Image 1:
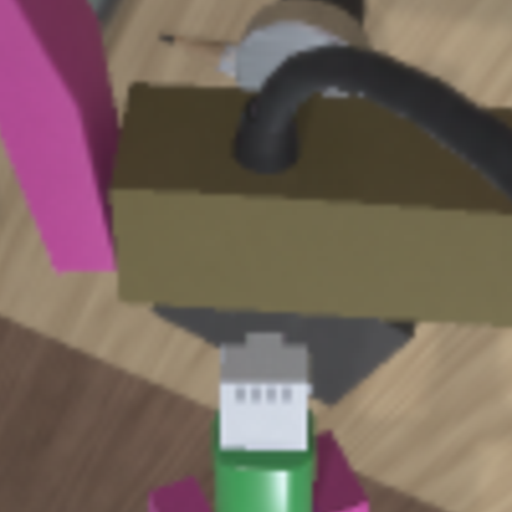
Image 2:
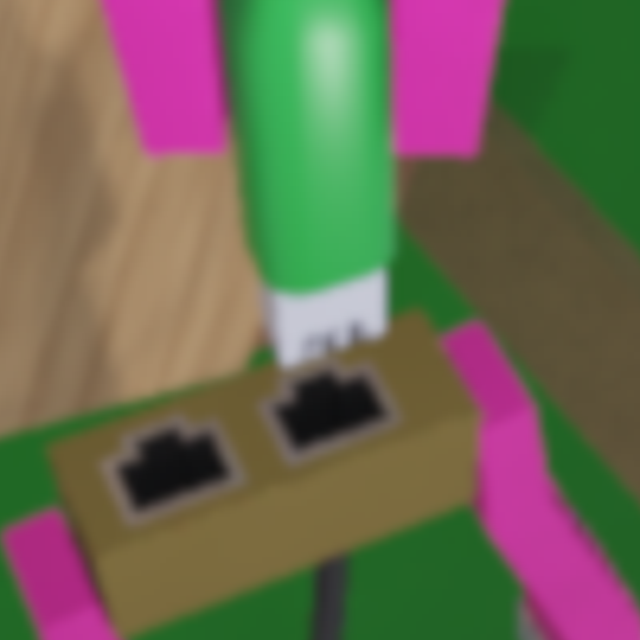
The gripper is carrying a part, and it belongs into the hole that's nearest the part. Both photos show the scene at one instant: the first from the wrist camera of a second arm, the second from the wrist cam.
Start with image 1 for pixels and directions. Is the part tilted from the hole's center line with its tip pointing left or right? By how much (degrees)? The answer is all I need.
1° left

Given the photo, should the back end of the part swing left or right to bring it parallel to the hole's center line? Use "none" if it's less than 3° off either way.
none

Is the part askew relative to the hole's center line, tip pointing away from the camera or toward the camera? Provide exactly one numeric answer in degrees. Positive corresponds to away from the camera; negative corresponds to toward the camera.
+2

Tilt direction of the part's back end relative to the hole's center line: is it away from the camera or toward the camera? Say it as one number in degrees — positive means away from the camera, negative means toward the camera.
-2

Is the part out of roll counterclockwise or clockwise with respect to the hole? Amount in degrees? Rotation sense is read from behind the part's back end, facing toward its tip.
3° clockwise
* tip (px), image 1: (264, 363)
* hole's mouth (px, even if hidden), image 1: (261, 265)
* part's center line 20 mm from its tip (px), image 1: (263, 451)
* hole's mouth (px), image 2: (330, 412)
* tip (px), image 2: (323, 327)
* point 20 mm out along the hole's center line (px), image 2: (326, 307)
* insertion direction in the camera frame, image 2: [-0.03, 0.58, 0.82]
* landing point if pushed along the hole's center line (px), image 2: (326, 422)
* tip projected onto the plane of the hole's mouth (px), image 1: (268, 273)

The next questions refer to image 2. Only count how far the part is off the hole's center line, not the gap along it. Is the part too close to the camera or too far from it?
Too close

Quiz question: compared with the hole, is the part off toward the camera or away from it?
Toward it
